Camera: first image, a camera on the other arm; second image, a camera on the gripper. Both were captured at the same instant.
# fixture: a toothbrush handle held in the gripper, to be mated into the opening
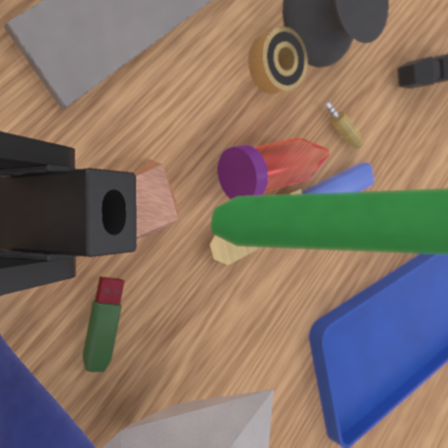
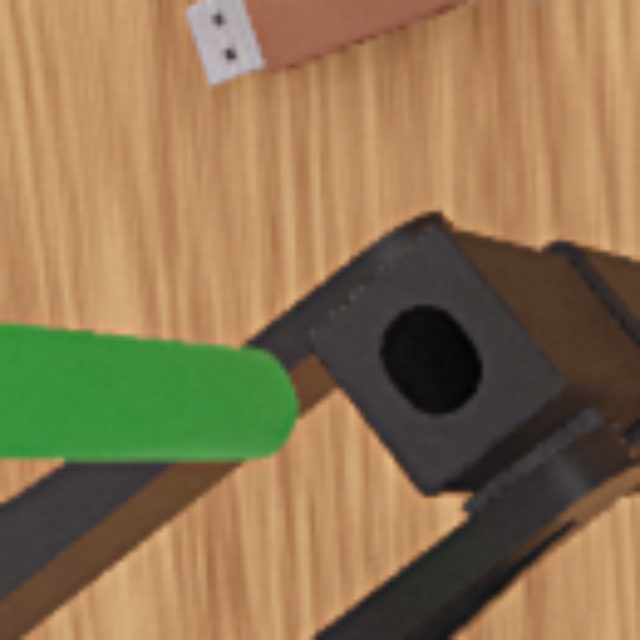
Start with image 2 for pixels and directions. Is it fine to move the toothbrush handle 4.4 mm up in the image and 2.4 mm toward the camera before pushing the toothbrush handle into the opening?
Not yet. Turn the toothbrush handle 25° counterclockwise, as seen from its back end. Then make that move, and guide it straight in.
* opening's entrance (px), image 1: (114, 212)
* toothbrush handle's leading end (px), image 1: (216, 221)
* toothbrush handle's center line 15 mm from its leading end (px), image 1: (308, 221)
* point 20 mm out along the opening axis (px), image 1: (194, 211)
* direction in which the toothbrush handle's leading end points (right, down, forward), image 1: [-0.78, 0.02, 0.62]
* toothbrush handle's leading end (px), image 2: (274, 405)
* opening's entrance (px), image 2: (430, 360)
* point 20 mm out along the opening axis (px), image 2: (343, 352)
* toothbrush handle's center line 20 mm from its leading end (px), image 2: (155, 398)
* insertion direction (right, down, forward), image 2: [0.47, 0.03, 0.88]
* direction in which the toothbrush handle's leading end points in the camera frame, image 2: [0.47, 0.04, 0.88]
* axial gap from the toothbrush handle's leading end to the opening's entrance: 27.2 mm
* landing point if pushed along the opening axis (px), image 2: (401, 409)
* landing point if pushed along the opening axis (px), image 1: (99, 220)
